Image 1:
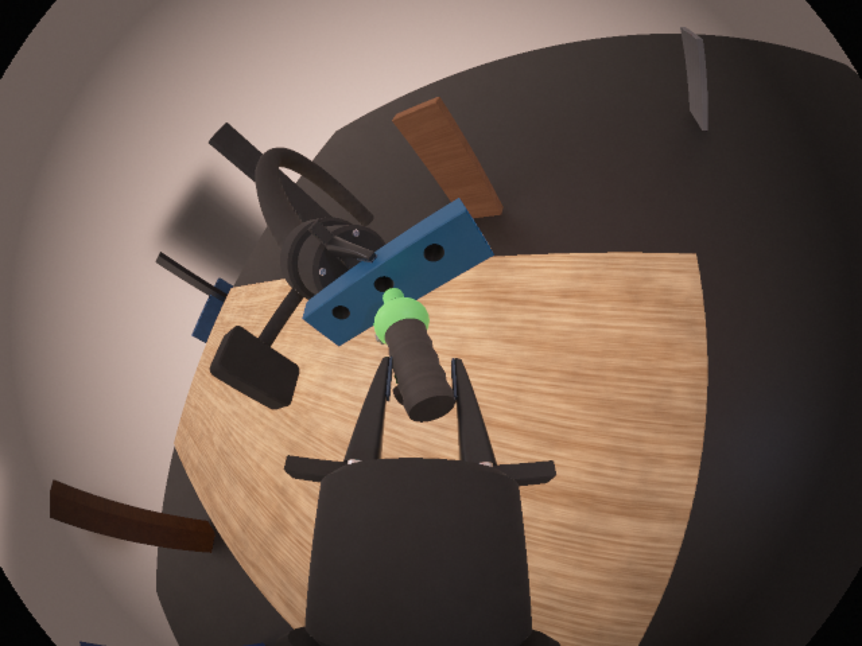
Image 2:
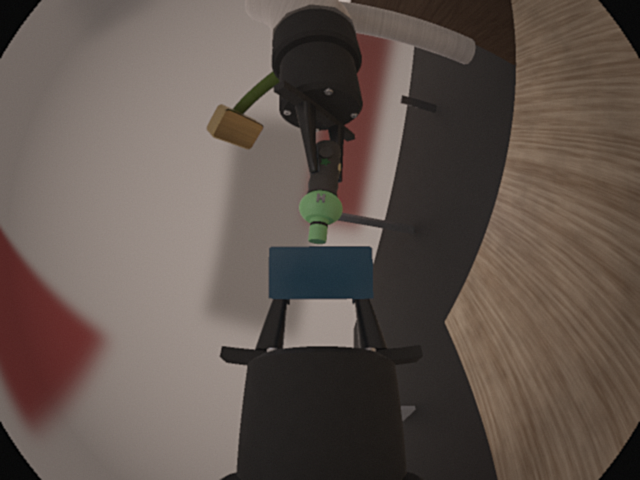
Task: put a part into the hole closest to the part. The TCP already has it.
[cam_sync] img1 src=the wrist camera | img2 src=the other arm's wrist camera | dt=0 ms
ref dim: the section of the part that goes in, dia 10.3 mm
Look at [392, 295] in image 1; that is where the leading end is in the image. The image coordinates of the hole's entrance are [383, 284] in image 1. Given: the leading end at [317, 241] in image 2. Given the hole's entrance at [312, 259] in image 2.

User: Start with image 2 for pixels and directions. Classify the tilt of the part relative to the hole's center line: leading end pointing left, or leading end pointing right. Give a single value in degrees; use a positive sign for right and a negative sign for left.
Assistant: -6
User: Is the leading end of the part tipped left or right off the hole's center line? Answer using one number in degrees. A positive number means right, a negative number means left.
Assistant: -6
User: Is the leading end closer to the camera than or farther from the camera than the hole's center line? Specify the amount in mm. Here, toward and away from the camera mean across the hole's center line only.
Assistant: Farther, 3.5 mm
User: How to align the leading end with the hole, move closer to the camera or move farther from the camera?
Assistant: Closer
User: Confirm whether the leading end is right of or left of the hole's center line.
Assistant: Right
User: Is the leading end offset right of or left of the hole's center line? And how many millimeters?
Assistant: Right, 2.6 mm
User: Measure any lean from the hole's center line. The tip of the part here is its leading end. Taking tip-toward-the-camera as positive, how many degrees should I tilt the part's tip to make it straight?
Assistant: -8 degrees
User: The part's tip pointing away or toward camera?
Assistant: toward
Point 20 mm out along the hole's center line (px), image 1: [384, 309]
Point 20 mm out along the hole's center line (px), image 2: [312, 222]
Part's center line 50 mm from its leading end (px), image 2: [325, 167]
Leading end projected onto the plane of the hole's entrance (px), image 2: [317, 260]
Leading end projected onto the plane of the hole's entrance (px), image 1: [392, 283]
